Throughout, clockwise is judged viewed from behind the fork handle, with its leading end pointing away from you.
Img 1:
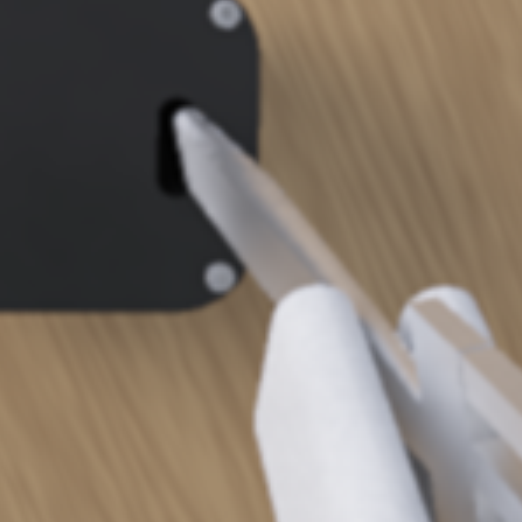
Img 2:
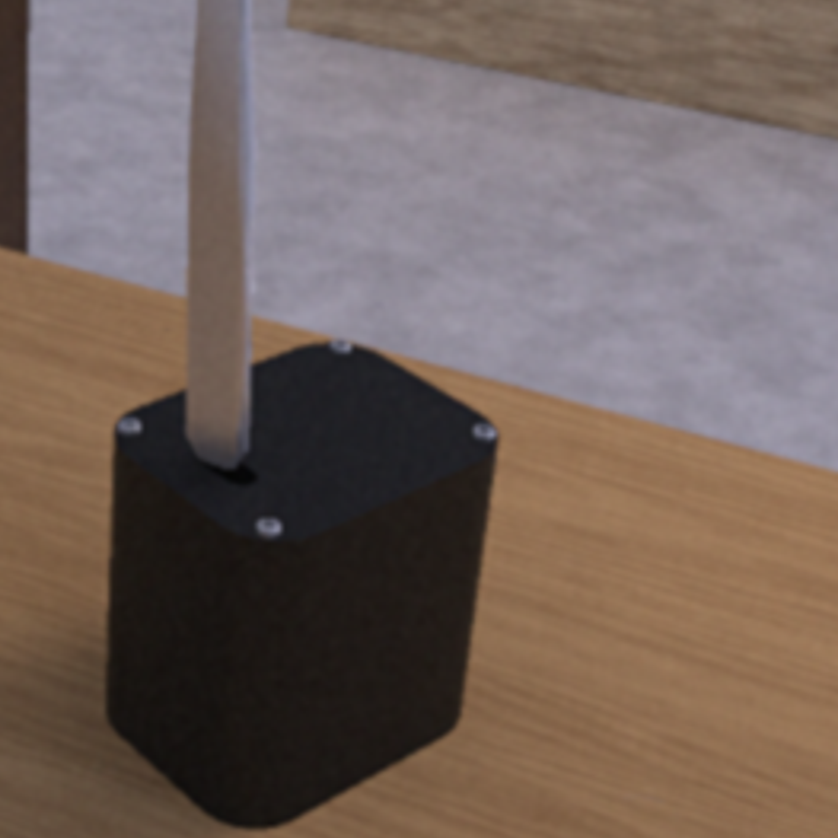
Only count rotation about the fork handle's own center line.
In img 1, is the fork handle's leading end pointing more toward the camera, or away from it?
away
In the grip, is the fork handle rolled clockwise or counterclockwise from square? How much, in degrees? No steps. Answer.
counterclockwise, 14°
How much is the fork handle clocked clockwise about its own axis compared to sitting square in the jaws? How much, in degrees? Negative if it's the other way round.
-14
